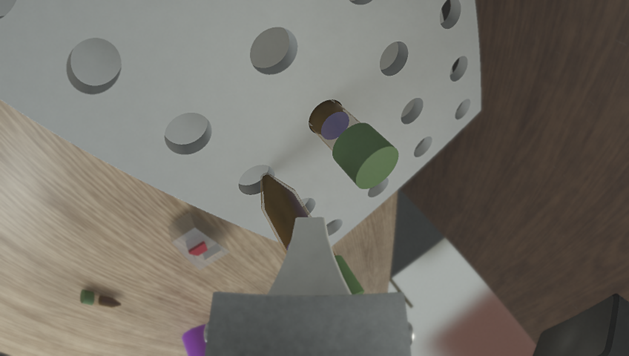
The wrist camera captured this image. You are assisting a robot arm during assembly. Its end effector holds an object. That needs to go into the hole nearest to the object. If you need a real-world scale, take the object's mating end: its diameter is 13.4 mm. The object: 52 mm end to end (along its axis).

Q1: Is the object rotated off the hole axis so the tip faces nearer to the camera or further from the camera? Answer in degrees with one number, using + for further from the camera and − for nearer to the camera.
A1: -7

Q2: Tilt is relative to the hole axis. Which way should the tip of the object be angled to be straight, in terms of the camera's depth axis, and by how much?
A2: Away from the camera, 7°

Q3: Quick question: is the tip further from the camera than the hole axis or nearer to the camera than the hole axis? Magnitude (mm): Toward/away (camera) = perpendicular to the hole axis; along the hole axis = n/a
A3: 0.5 mm nearer

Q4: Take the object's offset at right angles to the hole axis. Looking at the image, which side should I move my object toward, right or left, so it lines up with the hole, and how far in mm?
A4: Left, 3.4 mm
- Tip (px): (264, 175)
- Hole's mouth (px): (256, 180)
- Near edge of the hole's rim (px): (249, 168)
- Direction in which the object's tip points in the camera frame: [-0.49, -0.72, 0.49]
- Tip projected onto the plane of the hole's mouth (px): (264, 174)
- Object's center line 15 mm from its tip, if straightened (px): (282, 204)
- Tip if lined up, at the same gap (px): (257, 181)
